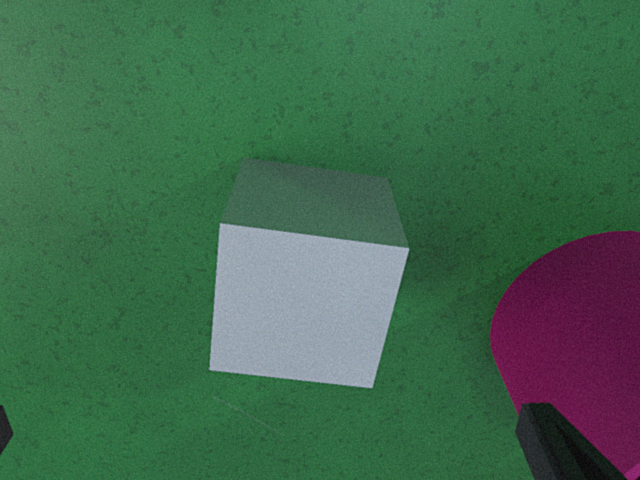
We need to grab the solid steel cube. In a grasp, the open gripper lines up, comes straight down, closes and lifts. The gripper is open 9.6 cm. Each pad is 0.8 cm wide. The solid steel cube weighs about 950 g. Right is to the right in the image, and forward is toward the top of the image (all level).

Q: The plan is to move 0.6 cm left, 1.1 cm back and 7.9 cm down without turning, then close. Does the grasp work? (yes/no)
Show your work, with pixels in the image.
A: Open fingertips: (122, 258) and (415, 257)
Their height above the table: 2.0 cm
Way in: clear.
The fingers overlap it by 2.9 cm from their tips.
Width at the pads: 5.0 cm
Once gripped, the pads press on it about 5° from head-on.
Weight: about 950 g
Center of mass: (304, 267), 0.1 cm horizontally from the middle of where it's gripped
The pads can hold that.
Answer: yes

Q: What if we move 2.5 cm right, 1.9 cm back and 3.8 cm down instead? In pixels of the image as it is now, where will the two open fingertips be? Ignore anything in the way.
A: (194, 358) and (551, 357)

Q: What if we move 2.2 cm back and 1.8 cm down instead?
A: (73, 428) and (476, 427)

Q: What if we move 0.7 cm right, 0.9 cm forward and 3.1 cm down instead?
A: (99, 285) and (512, 284)

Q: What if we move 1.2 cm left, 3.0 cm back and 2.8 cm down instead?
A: (47, 417) and (415, 415)
